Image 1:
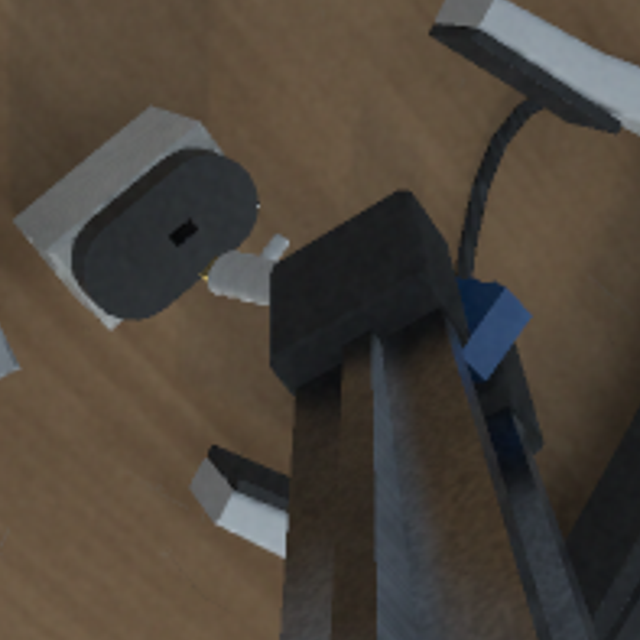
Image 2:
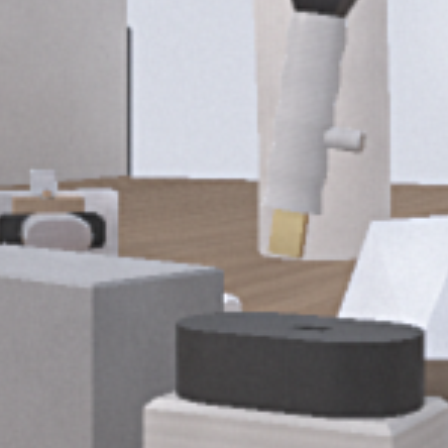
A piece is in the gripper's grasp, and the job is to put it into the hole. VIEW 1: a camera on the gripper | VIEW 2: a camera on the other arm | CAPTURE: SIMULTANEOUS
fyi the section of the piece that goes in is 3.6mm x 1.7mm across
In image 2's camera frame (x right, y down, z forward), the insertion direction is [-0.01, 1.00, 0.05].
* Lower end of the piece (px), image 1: [211, 269]
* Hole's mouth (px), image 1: [183, 233]
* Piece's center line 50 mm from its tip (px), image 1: [393, 310]
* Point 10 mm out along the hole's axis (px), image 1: [205, 245]
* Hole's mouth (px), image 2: [310, 327]
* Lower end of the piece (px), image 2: [285, 254]
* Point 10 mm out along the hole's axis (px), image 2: [310, 240]
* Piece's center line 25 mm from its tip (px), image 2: [317, 30]
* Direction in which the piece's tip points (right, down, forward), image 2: [-0.15, 0.99, 0.08]
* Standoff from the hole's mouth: 9 mm
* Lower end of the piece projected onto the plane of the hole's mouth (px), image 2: [285, 332]
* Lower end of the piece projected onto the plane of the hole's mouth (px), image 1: [192, 257]
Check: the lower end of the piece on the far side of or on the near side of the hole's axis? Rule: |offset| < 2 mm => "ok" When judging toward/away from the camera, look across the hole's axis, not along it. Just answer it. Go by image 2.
Near side
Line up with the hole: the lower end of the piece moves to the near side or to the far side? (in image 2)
Far side
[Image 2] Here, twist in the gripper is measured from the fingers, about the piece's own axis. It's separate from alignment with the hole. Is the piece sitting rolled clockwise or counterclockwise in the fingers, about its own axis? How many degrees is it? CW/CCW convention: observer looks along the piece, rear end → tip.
Unclear from this view: somewhere between 18° clockwise and 16° counterclockwise. A closer look or another angle would help.
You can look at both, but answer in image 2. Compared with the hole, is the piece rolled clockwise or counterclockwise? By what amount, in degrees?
Unclear from this view: somewhere between 2° clockwise and 31° counterclockwise. I'd look again from closer, or from another side.
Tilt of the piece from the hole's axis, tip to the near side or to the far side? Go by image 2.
Far side
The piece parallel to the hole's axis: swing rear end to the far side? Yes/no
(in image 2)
Yes
